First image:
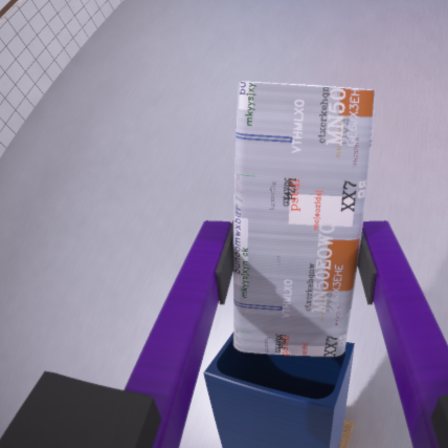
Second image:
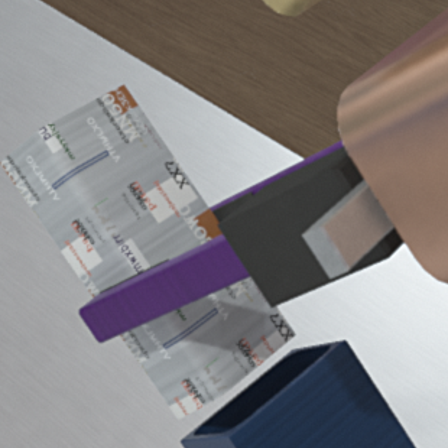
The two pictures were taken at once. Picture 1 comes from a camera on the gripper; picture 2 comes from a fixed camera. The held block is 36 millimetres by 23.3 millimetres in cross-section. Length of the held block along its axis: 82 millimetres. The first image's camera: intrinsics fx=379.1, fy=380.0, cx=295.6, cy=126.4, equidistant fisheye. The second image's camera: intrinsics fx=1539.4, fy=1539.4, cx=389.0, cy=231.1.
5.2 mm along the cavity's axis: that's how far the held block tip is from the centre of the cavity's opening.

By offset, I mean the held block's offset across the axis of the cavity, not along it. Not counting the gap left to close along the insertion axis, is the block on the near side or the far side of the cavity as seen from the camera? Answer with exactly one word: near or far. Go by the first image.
far

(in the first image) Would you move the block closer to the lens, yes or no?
Yes

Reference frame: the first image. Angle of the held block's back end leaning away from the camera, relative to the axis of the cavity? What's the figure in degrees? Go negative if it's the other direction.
5

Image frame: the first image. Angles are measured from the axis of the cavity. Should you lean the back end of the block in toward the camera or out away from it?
toward

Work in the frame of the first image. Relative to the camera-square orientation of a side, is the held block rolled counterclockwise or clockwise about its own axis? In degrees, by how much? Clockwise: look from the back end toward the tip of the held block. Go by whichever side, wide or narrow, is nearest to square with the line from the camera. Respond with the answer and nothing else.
2 degrees counterclockwise

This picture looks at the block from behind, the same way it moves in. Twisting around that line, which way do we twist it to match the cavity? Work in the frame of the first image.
Clockwise.

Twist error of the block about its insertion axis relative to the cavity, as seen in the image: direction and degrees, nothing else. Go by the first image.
counterclockwise 18°

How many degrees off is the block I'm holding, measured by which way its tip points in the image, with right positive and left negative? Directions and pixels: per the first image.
-4°

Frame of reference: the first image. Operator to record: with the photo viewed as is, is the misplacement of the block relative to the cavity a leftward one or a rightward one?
Rightward

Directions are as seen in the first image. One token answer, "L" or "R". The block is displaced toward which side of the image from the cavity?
R
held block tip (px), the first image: (289, 333)
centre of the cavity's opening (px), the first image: (281, 359)
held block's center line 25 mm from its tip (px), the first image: (294, 271)
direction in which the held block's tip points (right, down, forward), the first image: [-0.06, 0.99, 0.12]
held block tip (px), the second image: (238, 376)
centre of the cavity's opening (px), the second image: (262, 390)
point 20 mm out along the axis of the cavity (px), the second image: (221, 328)
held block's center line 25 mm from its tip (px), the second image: (185, 300)
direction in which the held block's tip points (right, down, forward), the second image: [0.56, 0.83, 0.07]
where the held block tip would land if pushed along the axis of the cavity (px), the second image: (248, 392)
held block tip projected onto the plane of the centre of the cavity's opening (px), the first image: (289, 343)

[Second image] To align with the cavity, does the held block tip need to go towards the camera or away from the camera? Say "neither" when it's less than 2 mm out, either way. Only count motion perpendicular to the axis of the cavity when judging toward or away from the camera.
towards

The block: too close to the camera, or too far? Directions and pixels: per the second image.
Too far

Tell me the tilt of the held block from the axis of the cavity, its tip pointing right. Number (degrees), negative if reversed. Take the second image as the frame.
1

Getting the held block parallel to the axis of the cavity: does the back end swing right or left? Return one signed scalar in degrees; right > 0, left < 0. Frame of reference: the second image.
1
